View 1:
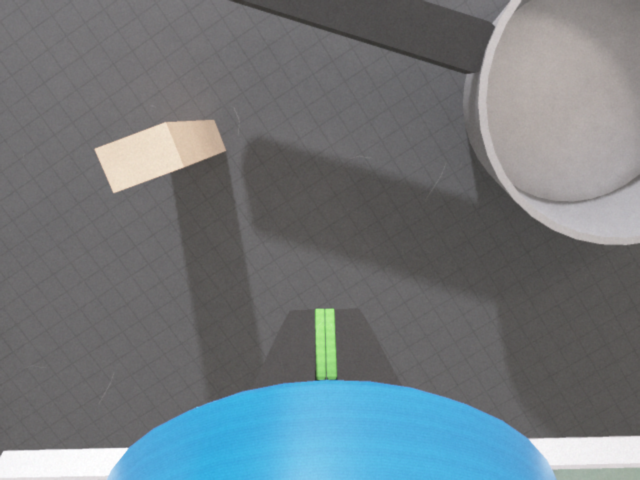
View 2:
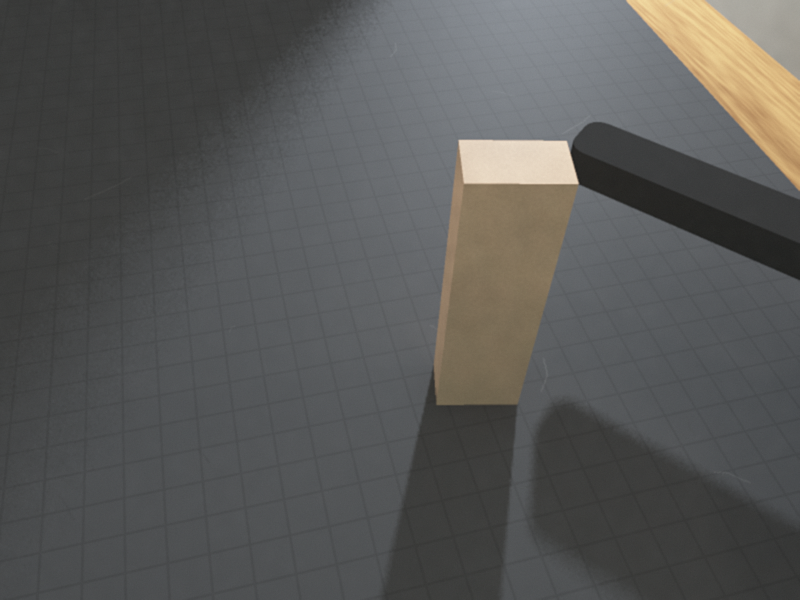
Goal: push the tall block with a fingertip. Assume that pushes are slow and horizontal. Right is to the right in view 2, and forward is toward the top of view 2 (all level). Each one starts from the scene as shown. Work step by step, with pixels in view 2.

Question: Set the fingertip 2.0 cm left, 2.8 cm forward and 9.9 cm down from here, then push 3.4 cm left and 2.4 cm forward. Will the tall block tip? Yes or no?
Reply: Center of mass: (492, 291)
Path: (659, 266) to (517, 201)
The push is 9.0 cm up, and the edge of the base is 1.6 cm past the center of mass.
Tipping takes table friction over about 0.2, and most tables have more.
Answer: Yes

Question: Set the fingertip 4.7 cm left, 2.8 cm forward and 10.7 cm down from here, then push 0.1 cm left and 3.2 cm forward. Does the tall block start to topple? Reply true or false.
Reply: Center of mass: (492, 291)
Path: (550, 285) to (533, 203)
The push is 8.2 cm up, and the edge of the base is 1.0 cm past the center of mass.
Tipping takes table friction over about 0.1, and most tables have more.
Answer: true
